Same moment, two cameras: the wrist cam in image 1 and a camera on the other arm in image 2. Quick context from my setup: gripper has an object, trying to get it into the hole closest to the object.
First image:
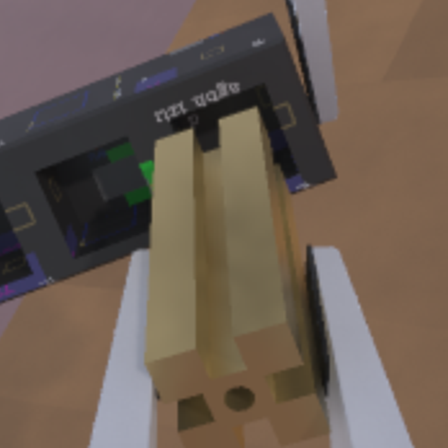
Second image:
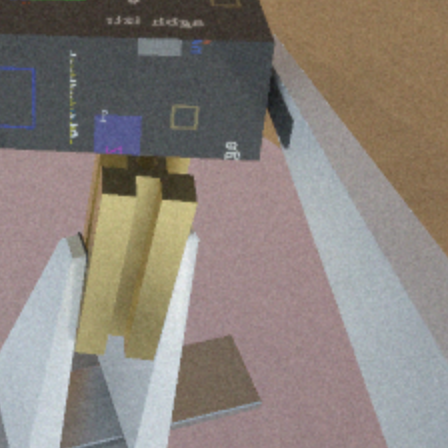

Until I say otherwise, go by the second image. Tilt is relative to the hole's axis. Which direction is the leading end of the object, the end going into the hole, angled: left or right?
right

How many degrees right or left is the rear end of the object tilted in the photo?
5.6° left.

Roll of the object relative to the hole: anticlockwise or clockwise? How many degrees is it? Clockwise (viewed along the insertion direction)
Clockwise, 1.1°

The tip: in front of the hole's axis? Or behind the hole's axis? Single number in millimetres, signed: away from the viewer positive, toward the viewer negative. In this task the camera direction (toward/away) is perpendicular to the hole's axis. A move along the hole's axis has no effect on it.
-1

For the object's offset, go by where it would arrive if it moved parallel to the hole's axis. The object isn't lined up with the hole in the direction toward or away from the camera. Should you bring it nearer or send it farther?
Farther

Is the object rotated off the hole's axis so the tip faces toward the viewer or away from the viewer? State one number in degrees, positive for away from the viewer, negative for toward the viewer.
-9.6

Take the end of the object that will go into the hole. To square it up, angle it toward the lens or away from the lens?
Away from the lens

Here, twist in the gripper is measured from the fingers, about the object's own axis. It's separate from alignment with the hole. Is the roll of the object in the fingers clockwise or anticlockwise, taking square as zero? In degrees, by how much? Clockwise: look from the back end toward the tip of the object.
Anticlockwise, 19.1°
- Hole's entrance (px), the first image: (234, 147)
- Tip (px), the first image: (223, 168)
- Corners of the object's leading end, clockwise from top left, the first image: (155, 140), (257, 106), (290, 195), (192, 227)
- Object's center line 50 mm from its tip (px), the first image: (235, 333)
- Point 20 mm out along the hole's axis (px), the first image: (240, 178)
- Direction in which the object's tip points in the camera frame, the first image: [0.02, -0.44, 0.90]
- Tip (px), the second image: (146, 161)
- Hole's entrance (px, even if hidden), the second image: (161, 106)
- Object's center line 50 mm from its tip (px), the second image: (119, 289)
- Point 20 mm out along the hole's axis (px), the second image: (156, 179)
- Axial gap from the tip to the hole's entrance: 14 mm
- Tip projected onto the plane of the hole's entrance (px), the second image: (149, 109)
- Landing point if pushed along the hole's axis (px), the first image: (220, 147)
